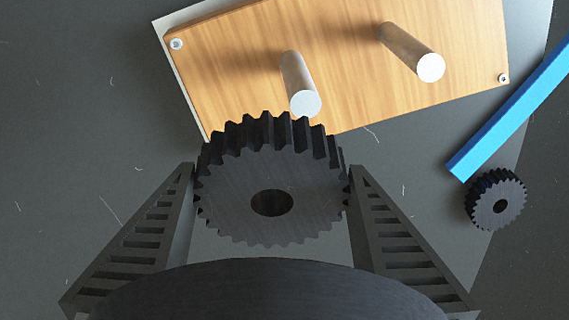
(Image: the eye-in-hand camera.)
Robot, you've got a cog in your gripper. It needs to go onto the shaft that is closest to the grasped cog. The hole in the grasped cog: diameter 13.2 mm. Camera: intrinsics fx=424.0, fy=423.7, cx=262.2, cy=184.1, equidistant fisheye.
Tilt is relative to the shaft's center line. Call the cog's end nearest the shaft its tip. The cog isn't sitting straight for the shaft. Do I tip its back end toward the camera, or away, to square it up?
Toward

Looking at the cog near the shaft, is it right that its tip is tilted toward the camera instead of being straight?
Yes

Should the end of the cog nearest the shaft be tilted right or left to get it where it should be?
left

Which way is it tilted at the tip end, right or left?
right

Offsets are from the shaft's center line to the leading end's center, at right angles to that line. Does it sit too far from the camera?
Yes.

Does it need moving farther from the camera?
No.

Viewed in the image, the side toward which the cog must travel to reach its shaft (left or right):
Right

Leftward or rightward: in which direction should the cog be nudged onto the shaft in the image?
Rightward

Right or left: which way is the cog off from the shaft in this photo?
It's off to the left.
